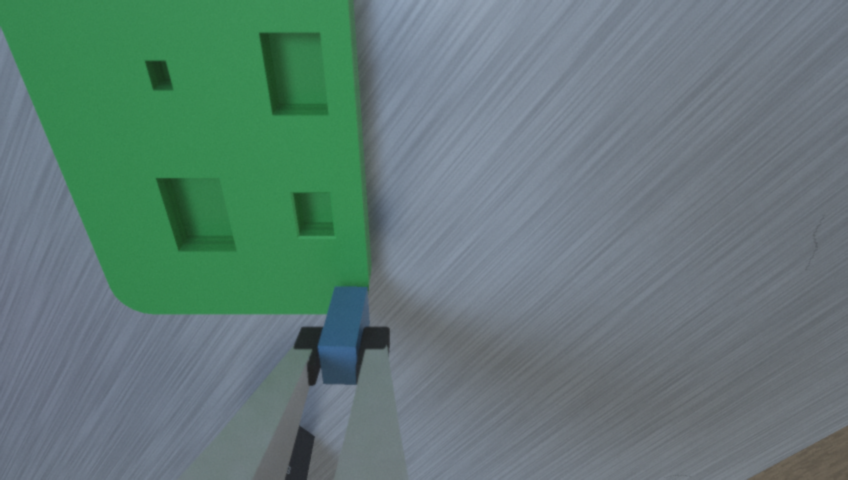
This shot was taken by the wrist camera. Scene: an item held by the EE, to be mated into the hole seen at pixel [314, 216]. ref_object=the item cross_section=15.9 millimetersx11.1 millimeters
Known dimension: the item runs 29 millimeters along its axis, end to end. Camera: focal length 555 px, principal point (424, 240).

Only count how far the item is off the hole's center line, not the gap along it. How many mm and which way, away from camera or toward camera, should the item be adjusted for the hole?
30.0 mm toward the camera.

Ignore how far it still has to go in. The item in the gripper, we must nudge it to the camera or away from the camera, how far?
To the camera, 30.0 mm.

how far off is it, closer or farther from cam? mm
farther, 30.0 mm

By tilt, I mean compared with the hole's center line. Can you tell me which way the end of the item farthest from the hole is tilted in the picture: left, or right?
Left

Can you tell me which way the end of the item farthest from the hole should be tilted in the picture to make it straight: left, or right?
Right

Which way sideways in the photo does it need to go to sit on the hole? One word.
left

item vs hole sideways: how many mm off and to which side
18.6 mm, right

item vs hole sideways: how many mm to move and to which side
18.6 mm, left

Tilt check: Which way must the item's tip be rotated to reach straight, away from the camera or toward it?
The tip must be rotated 2° toward the camera.
